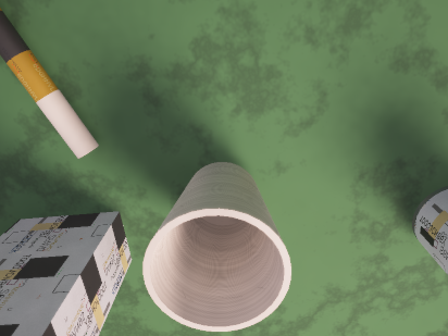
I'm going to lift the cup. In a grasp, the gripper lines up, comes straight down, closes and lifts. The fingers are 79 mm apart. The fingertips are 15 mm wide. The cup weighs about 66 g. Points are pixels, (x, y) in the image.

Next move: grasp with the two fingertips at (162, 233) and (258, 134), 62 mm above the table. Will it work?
No
